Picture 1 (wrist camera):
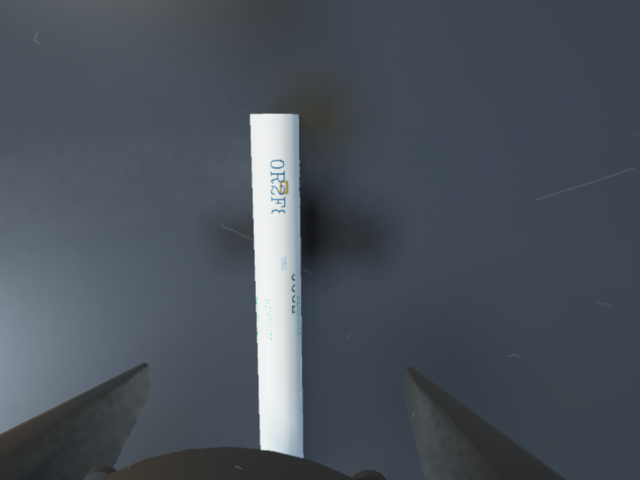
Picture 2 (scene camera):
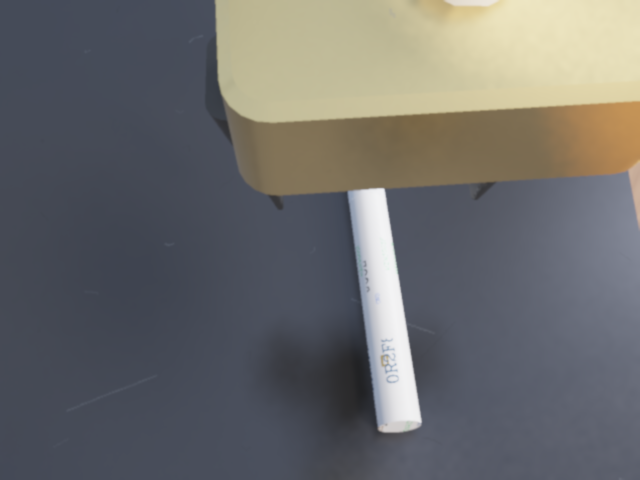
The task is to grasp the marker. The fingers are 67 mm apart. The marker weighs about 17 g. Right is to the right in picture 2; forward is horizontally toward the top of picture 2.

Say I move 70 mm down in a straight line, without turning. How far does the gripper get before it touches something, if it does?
About 61 mm
